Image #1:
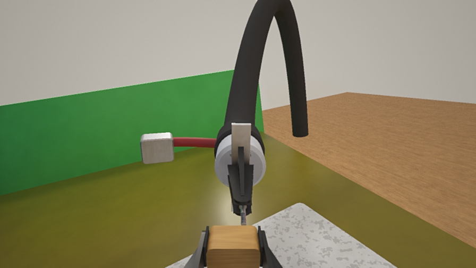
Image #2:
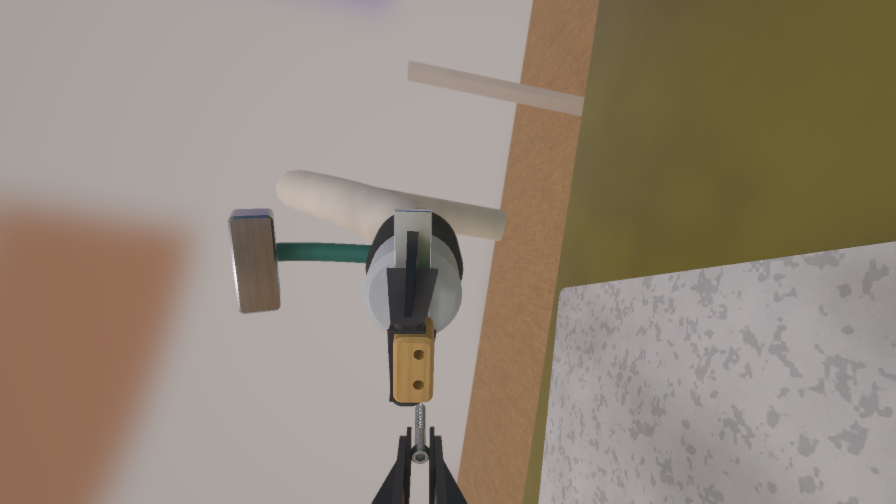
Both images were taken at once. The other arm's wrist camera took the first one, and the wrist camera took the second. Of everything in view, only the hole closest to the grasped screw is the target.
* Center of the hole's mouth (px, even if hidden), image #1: (241, 236)
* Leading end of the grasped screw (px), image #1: (243, 225)
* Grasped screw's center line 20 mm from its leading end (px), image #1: (242, 208)
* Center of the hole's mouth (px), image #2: (418, 385)
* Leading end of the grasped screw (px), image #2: (420, 407)
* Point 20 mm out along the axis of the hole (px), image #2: (417, 418)
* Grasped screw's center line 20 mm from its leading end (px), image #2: (420, 446)
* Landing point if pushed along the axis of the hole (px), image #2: (420, 388)
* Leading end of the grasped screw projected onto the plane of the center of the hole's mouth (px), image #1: (244, 237)
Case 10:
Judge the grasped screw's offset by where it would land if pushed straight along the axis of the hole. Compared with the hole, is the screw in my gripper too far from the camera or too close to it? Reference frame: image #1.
It's too far from the camera.
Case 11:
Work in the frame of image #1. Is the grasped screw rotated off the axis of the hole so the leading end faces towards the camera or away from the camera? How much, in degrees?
Towards, 1°
